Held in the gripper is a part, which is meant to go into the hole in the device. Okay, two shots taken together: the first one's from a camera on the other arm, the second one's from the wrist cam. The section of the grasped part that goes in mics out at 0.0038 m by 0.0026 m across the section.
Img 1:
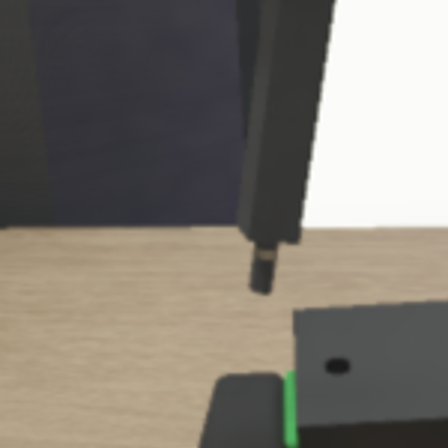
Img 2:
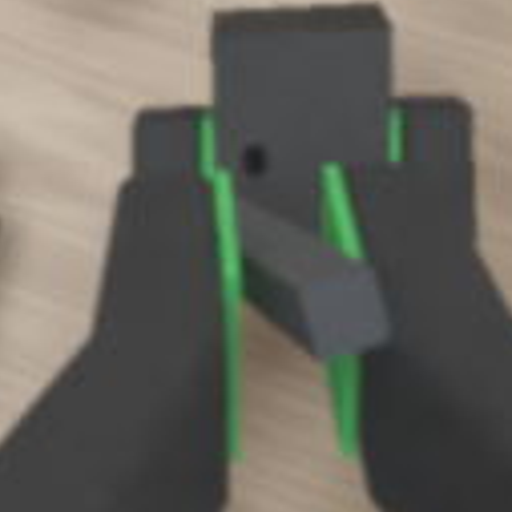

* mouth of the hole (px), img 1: (337, 365)
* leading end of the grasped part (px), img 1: (260, 290)
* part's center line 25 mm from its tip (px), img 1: (291, 63)
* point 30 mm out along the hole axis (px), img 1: (331, 125)
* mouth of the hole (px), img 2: (254, 161)
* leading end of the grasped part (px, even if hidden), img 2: (184, 208)
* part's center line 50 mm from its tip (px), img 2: (271, 265)
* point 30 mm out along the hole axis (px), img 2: (257, 224)
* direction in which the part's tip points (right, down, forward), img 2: [-0.09, -0.26, 0.96]
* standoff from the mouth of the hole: 12 mm
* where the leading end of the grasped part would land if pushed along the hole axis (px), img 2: (187, 183)
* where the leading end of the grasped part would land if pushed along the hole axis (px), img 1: (266, 380)
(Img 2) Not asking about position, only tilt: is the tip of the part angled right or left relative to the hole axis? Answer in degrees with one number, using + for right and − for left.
-11
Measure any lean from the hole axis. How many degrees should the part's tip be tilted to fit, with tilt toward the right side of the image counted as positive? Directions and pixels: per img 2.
11°
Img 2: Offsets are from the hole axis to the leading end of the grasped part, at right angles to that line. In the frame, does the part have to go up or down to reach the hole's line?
It has to go up in the frame.
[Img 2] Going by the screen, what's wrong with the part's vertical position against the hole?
It's low
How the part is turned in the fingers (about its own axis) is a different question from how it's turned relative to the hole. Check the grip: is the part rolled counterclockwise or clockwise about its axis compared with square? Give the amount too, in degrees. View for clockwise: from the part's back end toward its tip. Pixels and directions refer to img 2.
Can't tell exactly from this view: probably between 13° clockwise and 21° counterclockwise. A closer look or another angle would help.
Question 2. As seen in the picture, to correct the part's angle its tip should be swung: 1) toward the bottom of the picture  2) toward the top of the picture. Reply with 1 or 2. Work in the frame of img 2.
2
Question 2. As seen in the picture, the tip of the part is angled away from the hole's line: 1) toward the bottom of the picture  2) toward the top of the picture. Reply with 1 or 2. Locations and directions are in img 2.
1
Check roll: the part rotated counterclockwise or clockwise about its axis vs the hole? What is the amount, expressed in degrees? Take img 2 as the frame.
Can't tell exactly from this view: probably between 1° counterclockwise and 34° counterclockwise. A closer look or another angle would help.
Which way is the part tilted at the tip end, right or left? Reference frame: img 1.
Left
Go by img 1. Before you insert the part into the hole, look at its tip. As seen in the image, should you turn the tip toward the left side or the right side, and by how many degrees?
The right side, 11 degrees
